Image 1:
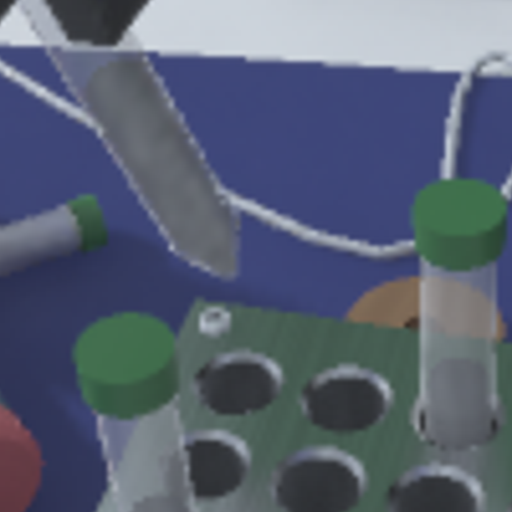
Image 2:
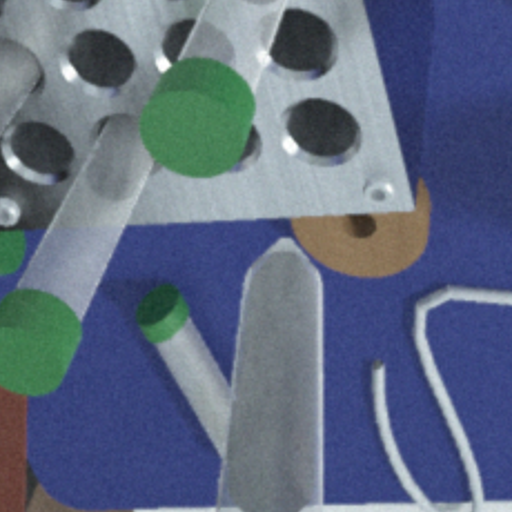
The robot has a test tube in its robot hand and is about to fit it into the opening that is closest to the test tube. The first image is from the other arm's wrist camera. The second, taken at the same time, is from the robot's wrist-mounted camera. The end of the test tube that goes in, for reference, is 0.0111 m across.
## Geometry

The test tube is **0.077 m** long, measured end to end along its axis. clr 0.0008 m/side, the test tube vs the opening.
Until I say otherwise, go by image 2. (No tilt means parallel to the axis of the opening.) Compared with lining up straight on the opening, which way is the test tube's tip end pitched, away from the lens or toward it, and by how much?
Away from the lens, 17°

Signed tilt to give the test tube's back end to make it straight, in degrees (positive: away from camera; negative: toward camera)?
+17°

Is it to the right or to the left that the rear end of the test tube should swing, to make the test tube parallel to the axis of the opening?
Left

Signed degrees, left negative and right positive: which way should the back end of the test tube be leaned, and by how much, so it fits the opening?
-7°

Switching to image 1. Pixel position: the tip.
[229, 272]

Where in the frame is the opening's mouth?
[237, 382]

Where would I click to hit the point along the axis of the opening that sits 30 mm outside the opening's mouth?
[219, 243]

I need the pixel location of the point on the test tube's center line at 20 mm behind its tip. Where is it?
[179, 189]

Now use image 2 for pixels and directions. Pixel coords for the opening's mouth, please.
[319, 132]

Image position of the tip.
[285, 246]

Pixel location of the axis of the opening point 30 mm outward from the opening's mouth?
[284, 277]

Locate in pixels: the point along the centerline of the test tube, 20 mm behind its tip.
[279, 336]

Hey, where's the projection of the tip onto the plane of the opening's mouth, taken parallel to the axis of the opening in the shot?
[313, 133]

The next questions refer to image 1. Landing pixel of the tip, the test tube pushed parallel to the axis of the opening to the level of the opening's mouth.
[243, 383]
